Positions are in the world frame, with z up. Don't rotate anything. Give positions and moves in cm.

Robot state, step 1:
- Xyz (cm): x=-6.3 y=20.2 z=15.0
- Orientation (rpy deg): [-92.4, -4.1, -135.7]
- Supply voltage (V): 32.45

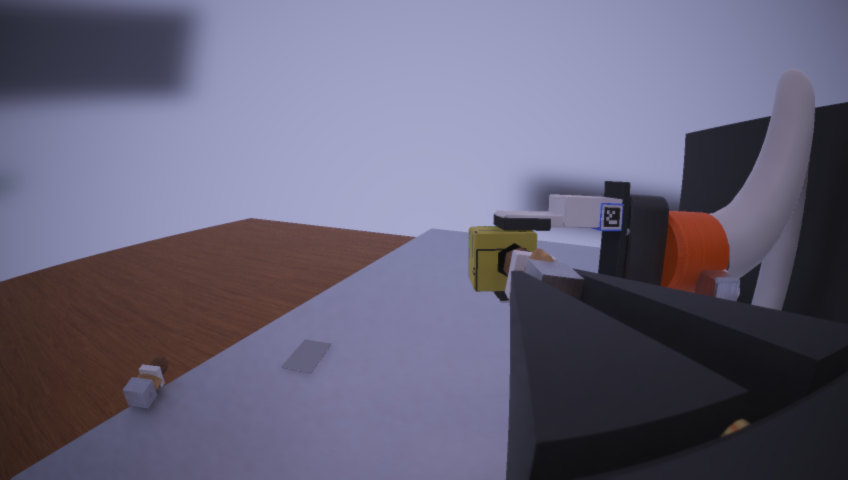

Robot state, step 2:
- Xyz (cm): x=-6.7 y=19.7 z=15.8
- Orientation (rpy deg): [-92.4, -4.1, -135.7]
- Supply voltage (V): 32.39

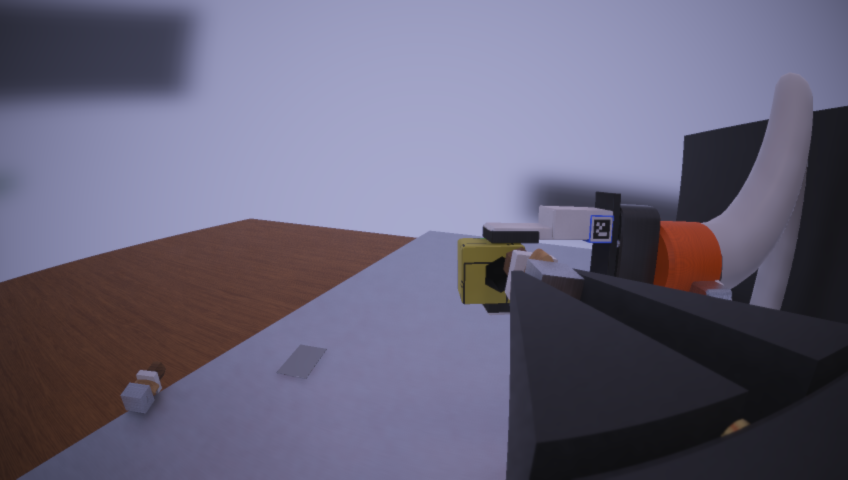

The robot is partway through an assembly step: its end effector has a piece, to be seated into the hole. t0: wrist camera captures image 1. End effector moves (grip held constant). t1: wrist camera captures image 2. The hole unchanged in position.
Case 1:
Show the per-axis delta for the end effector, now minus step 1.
x=-0.4 y=-0.5 z=0.8

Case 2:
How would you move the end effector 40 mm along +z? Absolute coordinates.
x=-6.7 y=19.7 z=19.8
